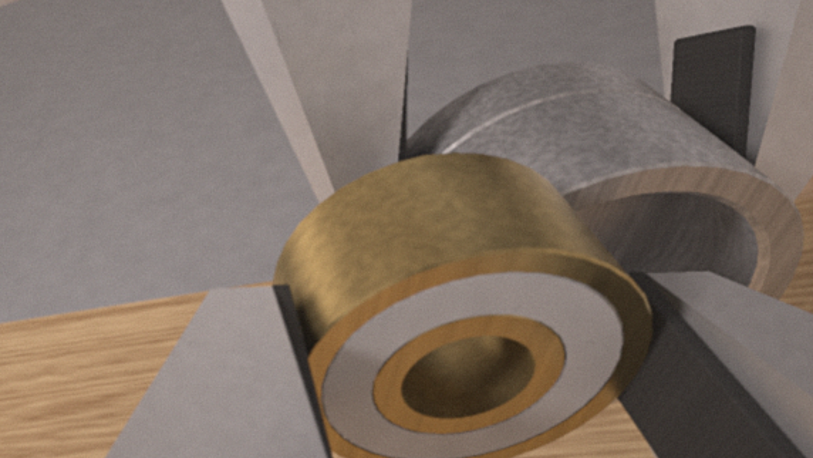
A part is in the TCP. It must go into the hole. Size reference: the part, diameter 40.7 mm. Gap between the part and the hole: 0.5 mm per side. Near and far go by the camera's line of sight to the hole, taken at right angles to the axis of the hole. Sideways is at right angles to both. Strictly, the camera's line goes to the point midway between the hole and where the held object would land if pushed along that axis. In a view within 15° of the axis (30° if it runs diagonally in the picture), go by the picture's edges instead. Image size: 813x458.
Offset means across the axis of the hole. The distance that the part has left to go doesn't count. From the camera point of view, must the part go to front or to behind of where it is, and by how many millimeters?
To behind, 25 mm

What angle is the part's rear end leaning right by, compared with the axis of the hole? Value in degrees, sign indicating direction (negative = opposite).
0

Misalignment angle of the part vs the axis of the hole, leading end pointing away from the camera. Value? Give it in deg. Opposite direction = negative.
0

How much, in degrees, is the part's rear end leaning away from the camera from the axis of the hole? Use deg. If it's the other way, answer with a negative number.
0
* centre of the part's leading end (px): (417, 276)
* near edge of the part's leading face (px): (349, 183)
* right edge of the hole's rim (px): (761, 242)
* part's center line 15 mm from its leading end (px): (457, 359)
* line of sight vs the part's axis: 47 degrees
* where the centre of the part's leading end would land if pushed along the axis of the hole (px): (416, 272)
